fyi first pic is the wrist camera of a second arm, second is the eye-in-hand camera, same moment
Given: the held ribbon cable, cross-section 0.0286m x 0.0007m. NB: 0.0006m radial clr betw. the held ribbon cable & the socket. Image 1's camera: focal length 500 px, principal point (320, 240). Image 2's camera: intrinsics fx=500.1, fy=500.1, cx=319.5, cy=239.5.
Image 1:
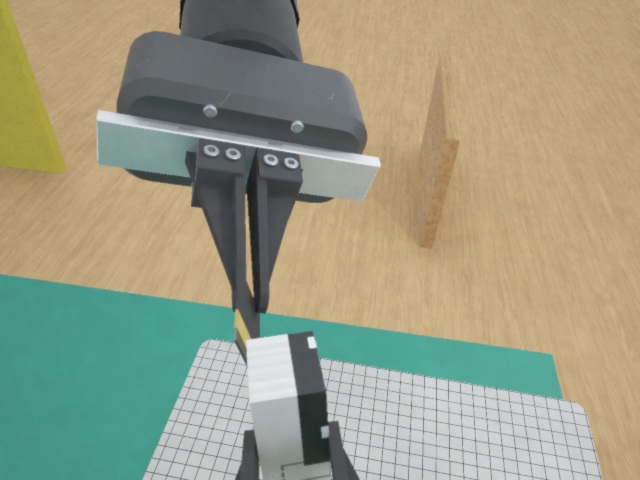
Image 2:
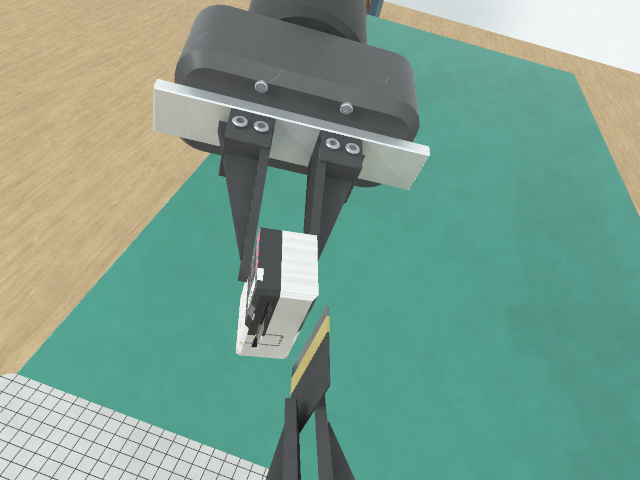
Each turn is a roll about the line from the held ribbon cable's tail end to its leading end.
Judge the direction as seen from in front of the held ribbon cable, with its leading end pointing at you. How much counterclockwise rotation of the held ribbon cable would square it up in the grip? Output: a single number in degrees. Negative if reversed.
-25
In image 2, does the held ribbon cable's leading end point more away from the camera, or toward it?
Away
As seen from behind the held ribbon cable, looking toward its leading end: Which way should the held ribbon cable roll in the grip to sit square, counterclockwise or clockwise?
Counterclockwise
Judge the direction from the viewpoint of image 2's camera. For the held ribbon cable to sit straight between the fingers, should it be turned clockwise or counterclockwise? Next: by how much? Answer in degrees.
Counterclockwise, 25 degrees
